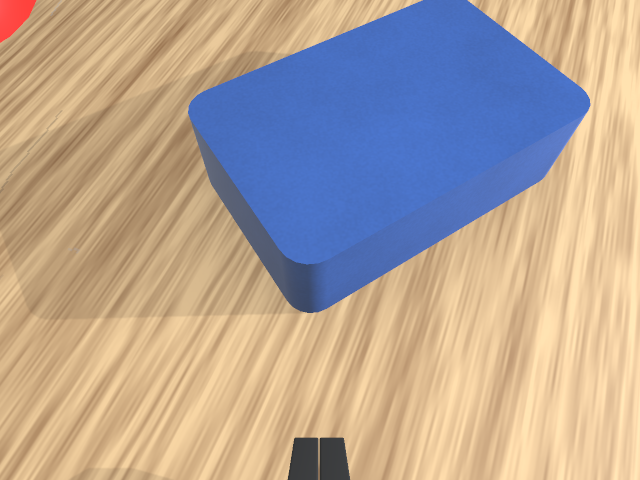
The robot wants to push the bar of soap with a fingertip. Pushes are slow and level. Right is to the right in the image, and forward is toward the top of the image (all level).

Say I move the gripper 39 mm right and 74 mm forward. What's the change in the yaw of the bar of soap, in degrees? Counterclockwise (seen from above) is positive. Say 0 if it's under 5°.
16

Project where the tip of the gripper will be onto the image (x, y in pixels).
[473, 146]

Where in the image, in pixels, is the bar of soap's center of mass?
[384, 139]
